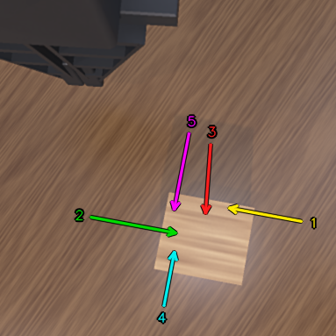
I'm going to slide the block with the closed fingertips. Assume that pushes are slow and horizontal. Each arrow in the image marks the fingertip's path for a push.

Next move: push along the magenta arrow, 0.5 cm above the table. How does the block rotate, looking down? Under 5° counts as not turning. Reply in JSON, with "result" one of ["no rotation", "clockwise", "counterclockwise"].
{"result": "counterclockwise"}
